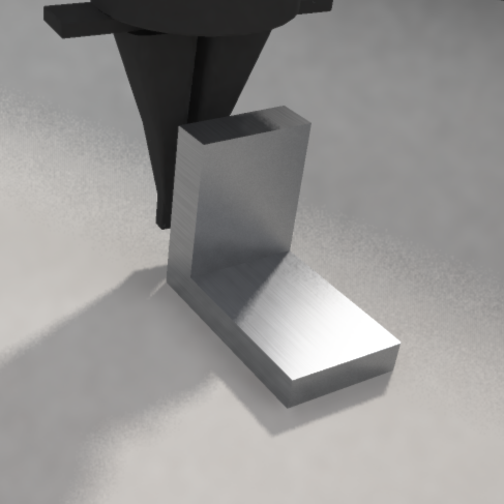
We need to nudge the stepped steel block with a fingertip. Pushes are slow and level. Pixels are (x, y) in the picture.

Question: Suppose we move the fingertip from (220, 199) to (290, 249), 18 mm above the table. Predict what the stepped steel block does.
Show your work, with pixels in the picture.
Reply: In the picture, it goes mostly right.
The center of mass is at (257, 252). Projected to the push's height, it's at (254, 267).
The push's line passes above the center of mass.
Pushing right, above the center of mass, turns it clockwise.
Answer: It slides, and turns clockwise by about 20° (seen from above).
